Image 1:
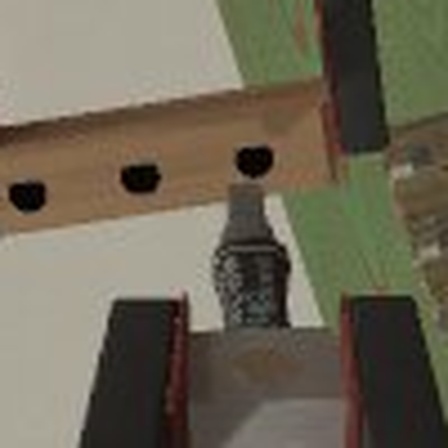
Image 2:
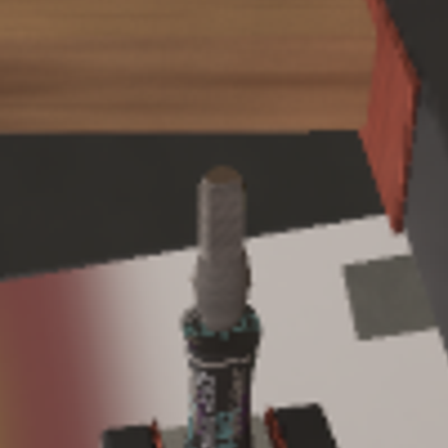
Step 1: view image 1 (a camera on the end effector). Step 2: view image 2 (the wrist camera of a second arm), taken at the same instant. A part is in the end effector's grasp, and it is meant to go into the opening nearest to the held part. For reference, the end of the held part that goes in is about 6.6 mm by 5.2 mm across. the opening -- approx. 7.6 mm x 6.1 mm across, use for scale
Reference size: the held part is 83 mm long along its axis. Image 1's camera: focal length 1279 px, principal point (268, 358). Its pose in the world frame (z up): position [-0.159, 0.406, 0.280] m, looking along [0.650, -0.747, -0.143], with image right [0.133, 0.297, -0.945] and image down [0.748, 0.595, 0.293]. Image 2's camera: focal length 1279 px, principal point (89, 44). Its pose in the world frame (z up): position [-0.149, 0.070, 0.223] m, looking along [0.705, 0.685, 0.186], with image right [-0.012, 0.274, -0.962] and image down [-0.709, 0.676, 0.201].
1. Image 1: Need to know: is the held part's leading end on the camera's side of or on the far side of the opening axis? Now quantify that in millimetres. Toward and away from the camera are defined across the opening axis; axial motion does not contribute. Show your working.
Image 1: tip at (243, 189), opening at (254, 159)
Image 2: tip at (223, 177), opening at (241, 98)
Let g be the gap along the axis, d the offset away from image 1's camera, and s the offset to the right in image 1
s ≈ -1.8 mm
In image 1 it looks 5.4 mm out along the axis: 0.32 g + 0.95 d + 0.01 s = 5.4
In image 2 it looks 11.5 mm out along the axis: 0.83 g - 0.54 d - 0.17 s = 11.5
Solving: g = 14.1 mm, d = 1.0 mm
Answer: 1.0 mm to the far side
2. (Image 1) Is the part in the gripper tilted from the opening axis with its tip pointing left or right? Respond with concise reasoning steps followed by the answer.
Tip at (243, 189)
50 mm back along its center line: (256, 325)
If it were straight, that would be at (240, 309)
The difference has a component of 16.4 px right
At about 6.87 px/mm, that's 16.4 / 6.87 = 2.4 mm
Its back end leans asin(2.4 / 50) = 3° that way, so its tip points left
Answer: Left
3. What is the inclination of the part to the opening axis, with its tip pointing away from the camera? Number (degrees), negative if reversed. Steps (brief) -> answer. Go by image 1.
Tip at (243, 189)
50 mm back along its center line: (256, 325)
If it were straight, that would be at (240, 309)
The difference has a component of 16.3 px away from the camera
At about 6.19 px/mm, that's 16.3 / 6.19 = 2.6 mm
Its back end leans asin(2.6 / 50) = 3° that way, so its tip points towards the camera
Answer: -3
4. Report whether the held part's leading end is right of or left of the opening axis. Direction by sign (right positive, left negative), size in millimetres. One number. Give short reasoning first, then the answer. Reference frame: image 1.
Tip at (243, 189), opening at (254, 159)
Gap along the axis ≈ 14.1 mm
Pushed straight in, it lands at (244, 163)
Its miss has a component of 9.7 px left
Scale that way ≈ 5.29 px/mm
Offset = 9.7 / 5.29 = 1.8 mm
Answer: -1.8
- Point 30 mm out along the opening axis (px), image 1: (253, 217)
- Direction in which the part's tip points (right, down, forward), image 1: [-0.05, -0.51, 0.86]
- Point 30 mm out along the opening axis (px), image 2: (231, 262)
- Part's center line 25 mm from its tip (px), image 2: (221, 297)
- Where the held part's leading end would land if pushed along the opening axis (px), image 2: (227, 96)
